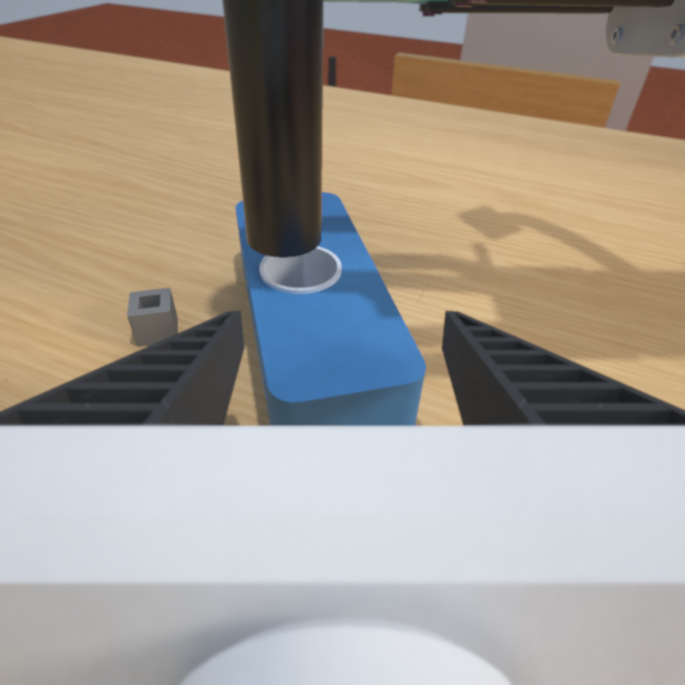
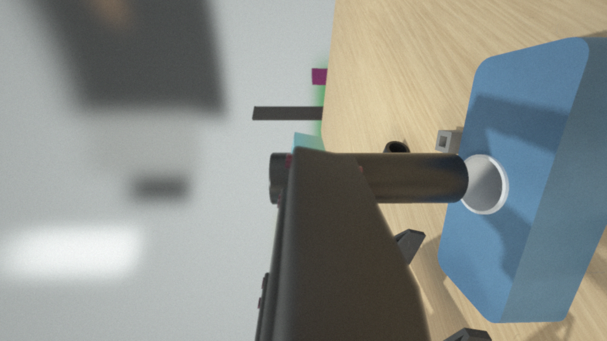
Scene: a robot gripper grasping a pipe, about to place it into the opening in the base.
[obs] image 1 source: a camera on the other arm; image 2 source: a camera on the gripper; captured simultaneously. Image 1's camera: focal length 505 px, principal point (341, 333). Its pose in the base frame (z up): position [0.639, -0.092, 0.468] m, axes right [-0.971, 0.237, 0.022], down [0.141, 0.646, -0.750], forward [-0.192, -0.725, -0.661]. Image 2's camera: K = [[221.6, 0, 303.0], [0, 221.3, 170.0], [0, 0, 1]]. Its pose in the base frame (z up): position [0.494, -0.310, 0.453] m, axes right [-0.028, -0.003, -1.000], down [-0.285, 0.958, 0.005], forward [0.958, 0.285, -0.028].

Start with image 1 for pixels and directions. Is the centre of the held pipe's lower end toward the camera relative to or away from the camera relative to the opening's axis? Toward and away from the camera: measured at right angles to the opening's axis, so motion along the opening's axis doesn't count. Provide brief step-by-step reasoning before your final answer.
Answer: Image 1: tip at (284, 237), opening at (300, 266)
Image 2: tip at (449, 177), opening at (477, 184)
Let g be the gap along the axis, d the offset away from image 1's camera, and s the offset to the right in image 1
s ≈ -6.0 mm
In image 1 it looks 11.5 mm out along the axis: 0.83 g + 0.56 d + 0.01 s = 11.5
In image 2 it looks -3.8 mm across the axis (down is positive): -0.88 d + 0.48 s = -3.8
Solving: g = 13.2 mm, d = 1.0 mm
Final answer: Away
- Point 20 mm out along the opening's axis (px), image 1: (299, 223)
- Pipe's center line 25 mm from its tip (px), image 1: (281, 177)
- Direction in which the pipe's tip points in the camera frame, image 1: [-0.03, 0.76, 0.65]
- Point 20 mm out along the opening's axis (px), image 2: (443, 184)
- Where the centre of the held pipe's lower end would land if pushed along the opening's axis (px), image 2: (470, 177)
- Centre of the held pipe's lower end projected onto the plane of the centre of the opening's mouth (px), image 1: (286, 265)

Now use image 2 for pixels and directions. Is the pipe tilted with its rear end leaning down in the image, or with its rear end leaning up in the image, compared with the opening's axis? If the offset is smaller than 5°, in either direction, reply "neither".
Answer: neither

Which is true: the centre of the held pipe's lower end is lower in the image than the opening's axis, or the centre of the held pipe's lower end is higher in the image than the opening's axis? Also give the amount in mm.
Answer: 3.7 mm higher

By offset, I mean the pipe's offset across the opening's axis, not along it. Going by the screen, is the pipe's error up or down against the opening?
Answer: The error is up on the screen.
